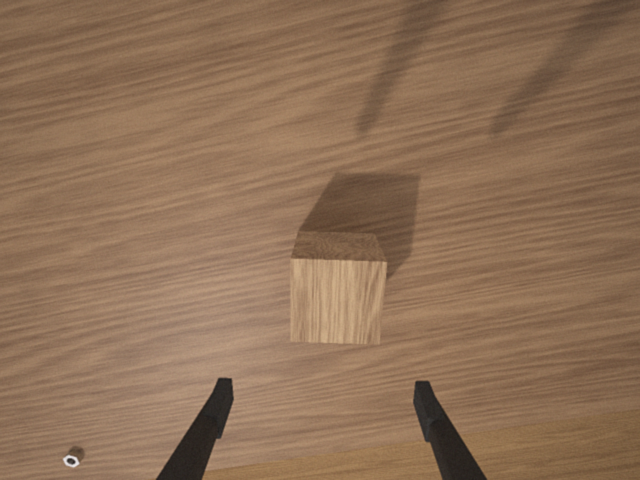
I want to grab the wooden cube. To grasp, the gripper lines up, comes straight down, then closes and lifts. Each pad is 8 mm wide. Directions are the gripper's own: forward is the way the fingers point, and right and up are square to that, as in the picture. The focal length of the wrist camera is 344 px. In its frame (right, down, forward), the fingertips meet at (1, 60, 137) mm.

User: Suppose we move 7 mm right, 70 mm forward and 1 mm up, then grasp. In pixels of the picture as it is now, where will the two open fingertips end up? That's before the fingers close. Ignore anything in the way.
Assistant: (274, 303) and (396, 304)

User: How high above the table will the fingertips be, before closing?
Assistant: 56 mm

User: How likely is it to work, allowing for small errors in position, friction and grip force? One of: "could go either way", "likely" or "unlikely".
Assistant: could go either way

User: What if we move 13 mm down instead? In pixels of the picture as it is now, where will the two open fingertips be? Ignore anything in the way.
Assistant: (235, 414) and (410, 417)

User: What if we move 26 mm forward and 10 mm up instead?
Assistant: (246, 330) and (401, 332)

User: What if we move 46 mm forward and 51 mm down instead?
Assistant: (260, 403) and (385, 405)

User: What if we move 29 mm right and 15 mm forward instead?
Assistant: (308, 365) and (472, 368)

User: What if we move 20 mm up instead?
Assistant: (229, 346) and (418, 348)

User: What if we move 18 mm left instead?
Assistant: (188, 388) and (367, 390)

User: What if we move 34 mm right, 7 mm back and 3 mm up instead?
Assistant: (316, 398) and (508, 401)

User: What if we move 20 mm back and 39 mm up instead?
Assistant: (207, 333) and (440, 336)
